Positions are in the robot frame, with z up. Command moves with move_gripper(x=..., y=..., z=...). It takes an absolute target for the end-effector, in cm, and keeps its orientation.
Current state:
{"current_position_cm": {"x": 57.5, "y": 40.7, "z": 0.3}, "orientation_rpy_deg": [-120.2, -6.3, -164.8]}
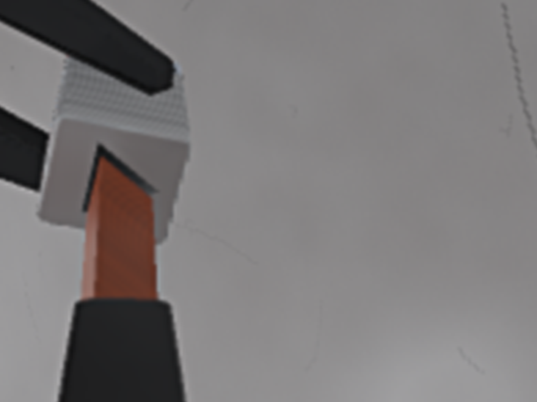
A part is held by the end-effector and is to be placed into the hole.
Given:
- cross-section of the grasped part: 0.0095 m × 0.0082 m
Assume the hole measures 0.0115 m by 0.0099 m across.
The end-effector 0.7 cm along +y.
move_gripper(x=57.5, y=41.4, z=0.3)
